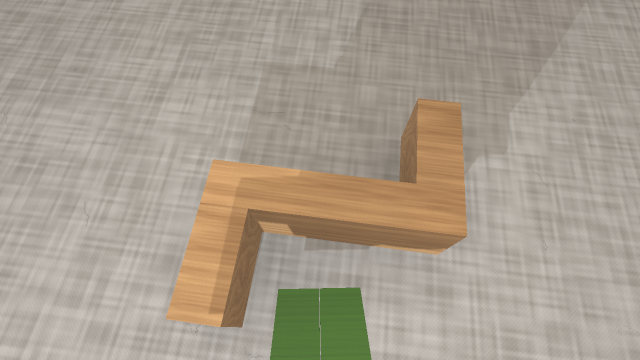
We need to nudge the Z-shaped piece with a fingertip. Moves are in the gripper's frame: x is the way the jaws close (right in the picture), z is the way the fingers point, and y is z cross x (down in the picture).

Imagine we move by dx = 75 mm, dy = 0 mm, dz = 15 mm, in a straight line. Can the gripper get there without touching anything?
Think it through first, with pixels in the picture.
Path of the gripper's tip: [319, 309] to [508, 274]
Height above the table: 25 mm to 17 mm
Nothing is in the way.
Answer: Yes.

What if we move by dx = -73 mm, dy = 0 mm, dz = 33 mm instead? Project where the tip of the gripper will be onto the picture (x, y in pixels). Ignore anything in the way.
[154, 251]

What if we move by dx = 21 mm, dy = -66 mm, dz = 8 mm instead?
[390, 123]

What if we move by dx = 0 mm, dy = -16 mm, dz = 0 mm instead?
[319, 276]
